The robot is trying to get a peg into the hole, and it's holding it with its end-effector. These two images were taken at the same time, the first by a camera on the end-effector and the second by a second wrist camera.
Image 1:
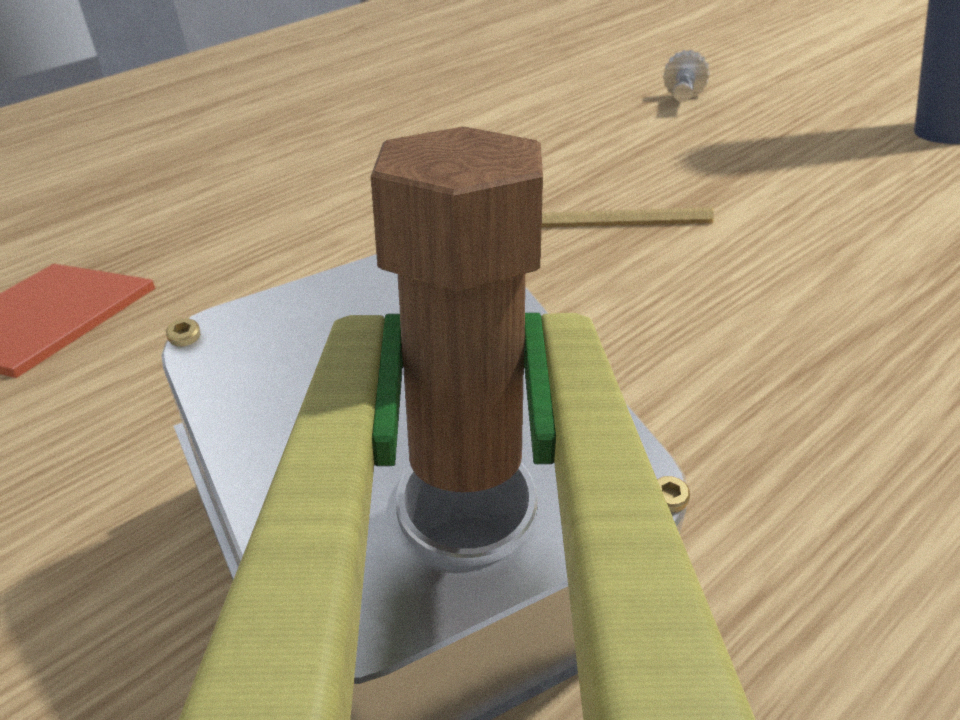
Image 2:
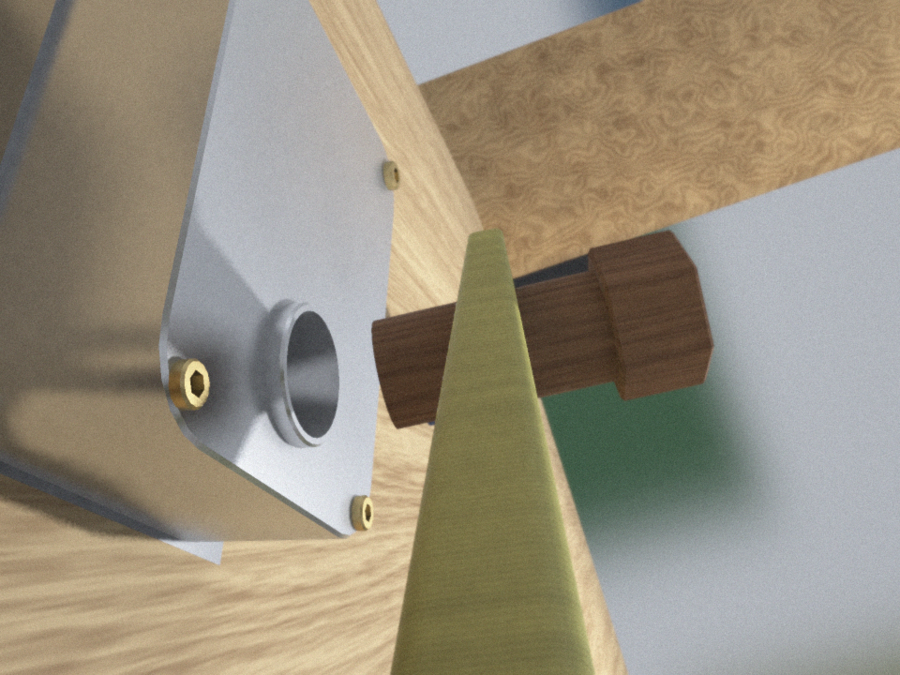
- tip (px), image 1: [465, 455]
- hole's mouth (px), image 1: [466, 495]
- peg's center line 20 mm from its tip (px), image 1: [462, 331]
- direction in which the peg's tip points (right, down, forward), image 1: [0.01, 0.85, 0.53]
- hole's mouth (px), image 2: [314, 374]
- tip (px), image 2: [386, 374]
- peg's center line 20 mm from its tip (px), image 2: [524, 343]
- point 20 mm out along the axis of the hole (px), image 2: [446, 364]
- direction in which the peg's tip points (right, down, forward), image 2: [-0.97, 0.22, 0.07]
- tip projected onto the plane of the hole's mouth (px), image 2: [311, 380]
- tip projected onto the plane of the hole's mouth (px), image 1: [466, 503]
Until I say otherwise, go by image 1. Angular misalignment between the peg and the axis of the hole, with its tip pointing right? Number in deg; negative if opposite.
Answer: 0
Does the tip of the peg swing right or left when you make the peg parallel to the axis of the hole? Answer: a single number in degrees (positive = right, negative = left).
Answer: 0
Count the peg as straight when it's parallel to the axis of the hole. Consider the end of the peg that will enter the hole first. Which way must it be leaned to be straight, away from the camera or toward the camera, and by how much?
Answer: Away from the camera, 13°
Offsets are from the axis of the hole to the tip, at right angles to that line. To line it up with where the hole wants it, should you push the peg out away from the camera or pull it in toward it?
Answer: Push out
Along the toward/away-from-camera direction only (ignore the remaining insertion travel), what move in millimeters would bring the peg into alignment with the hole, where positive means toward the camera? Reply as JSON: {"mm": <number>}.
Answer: {"mm": -2}
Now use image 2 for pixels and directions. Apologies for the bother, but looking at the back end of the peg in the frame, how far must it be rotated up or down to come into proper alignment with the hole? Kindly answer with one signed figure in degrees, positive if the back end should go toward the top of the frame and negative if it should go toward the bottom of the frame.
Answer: -9°
